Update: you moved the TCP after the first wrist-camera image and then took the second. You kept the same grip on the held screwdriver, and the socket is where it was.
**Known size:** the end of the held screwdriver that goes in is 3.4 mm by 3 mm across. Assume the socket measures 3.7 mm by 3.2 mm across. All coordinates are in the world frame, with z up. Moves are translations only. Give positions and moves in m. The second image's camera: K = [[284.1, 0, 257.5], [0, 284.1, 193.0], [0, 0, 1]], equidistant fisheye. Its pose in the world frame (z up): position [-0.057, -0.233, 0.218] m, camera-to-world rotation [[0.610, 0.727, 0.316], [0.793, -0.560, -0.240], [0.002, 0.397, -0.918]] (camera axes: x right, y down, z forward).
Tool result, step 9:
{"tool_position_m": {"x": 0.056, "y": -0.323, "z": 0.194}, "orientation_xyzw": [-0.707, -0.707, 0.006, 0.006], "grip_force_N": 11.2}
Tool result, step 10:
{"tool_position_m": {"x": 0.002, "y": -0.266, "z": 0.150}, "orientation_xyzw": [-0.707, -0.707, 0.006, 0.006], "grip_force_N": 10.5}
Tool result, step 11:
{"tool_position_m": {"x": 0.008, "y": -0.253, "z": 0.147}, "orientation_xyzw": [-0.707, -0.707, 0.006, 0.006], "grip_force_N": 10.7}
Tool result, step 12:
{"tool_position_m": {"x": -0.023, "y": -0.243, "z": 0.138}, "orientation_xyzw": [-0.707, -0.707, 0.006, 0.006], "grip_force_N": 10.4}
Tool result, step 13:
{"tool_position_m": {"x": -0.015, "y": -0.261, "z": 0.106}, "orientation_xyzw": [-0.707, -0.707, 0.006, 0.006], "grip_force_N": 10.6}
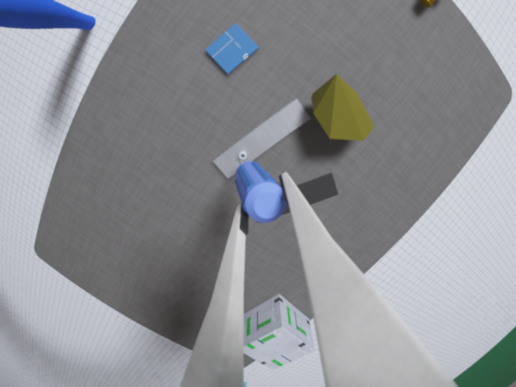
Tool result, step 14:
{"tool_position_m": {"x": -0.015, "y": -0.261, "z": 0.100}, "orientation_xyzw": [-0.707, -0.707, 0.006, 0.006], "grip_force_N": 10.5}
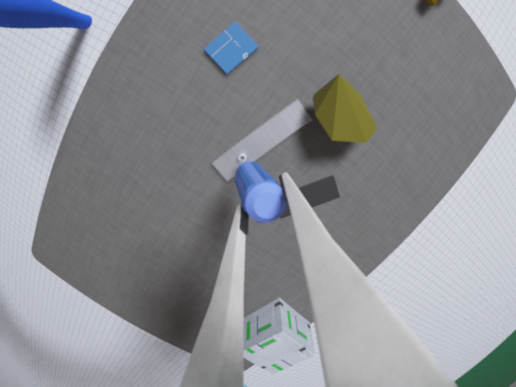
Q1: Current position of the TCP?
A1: {"x": -0.015, "y": -0.261, "z": 0.100}
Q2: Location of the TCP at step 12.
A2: {"x": -0.023, "y": -0.243, "z": 0.138}
